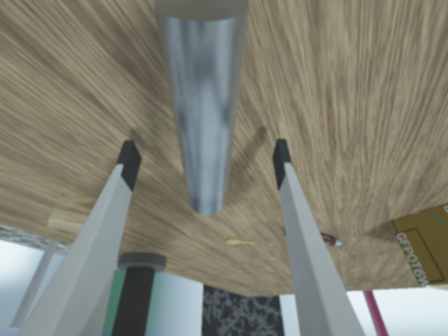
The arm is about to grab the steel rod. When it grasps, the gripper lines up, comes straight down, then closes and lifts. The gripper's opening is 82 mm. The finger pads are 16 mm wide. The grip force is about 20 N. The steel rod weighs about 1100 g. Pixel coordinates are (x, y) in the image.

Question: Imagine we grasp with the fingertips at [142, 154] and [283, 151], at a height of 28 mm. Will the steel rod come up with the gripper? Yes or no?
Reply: No
